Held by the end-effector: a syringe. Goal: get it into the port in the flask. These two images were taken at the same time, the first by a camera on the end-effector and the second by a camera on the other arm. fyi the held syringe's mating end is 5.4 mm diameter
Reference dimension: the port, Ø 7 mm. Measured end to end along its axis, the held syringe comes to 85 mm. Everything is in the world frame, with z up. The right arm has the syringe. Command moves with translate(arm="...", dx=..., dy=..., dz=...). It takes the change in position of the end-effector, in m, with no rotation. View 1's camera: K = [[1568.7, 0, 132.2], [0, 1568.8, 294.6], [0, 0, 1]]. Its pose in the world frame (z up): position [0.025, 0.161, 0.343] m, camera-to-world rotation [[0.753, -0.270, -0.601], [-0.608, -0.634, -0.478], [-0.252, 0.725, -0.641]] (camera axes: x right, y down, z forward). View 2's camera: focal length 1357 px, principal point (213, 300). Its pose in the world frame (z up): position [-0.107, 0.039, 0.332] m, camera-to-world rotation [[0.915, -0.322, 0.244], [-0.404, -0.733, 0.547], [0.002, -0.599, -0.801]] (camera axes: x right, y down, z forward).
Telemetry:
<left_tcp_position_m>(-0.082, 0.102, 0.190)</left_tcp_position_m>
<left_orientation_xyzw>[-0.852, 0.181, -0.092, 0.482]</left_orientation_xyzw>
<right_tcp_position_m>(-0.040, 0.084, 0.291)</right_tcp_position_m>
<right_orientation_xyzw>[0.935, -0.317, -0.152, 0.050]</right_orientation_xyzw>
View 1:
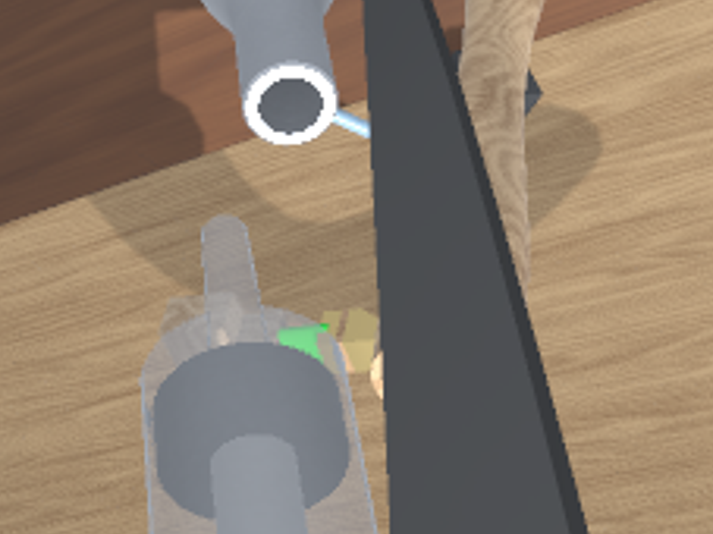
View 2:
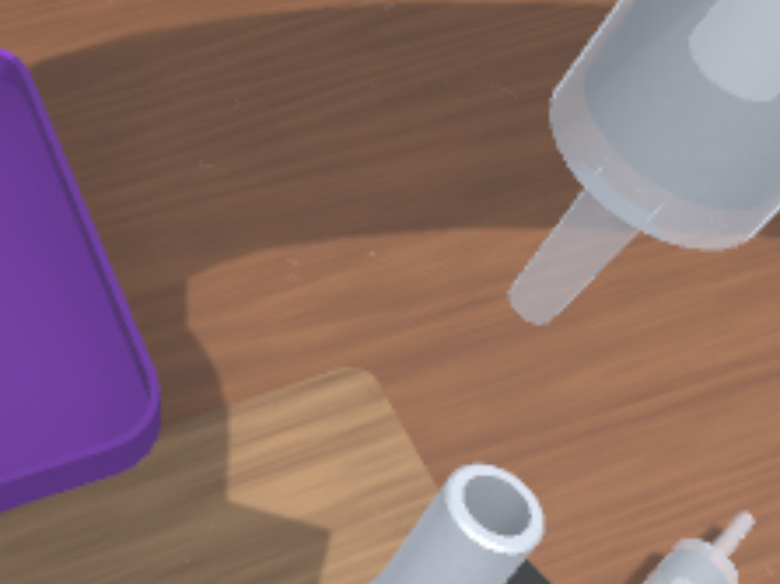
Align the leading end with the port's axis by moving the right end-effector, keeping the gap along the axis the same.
translate(arm="right", dx=0.006, dy=-0.005, dz=-0.002)
